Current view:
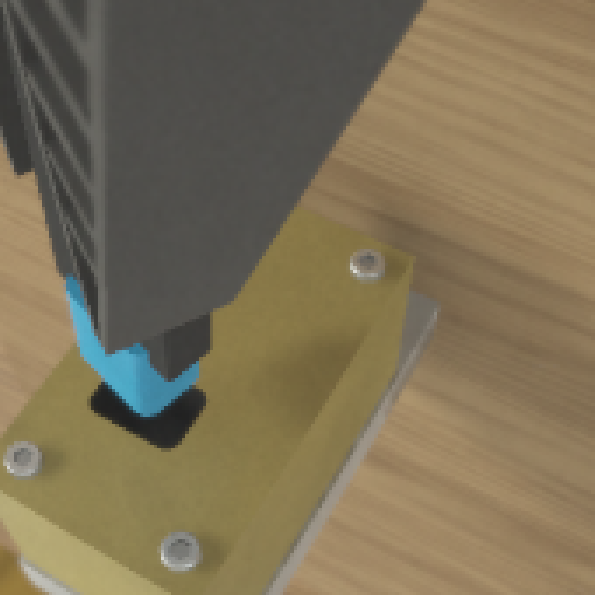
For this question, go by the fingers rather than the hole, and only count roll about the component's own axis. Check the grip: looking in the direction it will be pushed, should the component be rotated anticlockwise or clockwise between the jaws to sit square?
It should be rotated clockwise between the jaws.
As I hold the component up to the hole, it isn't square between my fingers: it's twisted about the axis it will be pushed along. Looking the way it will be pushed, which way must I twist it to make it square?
Clockwise
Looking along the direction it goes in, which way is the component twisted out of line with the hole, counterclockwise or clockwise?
It's twisted 16° clockwise out of line.
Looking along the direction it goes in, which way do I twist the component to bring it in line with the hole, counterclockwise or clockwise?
Twist it 16° counterclockwise.
